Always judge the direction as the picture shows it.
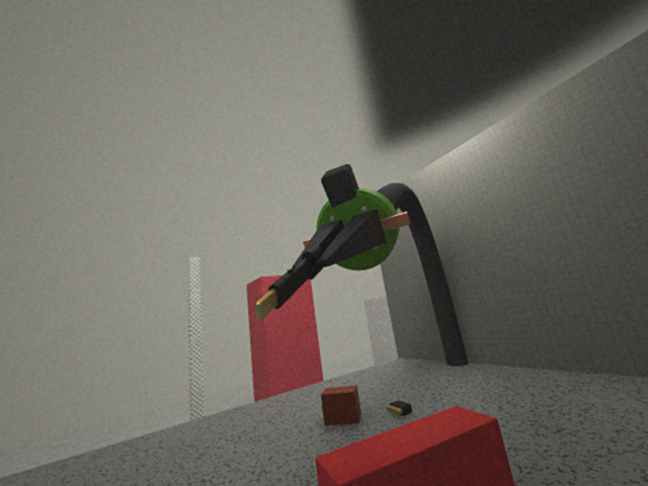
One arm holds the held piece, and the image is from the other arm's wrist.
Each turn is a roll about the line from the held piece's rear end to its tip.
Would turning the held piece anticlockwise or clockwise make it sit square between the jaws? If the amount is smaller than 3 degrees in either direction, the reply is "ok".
Anticlockwise
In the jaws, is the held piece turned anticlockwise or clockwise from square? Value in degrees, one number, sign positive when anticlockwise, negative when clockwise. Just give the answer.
-17
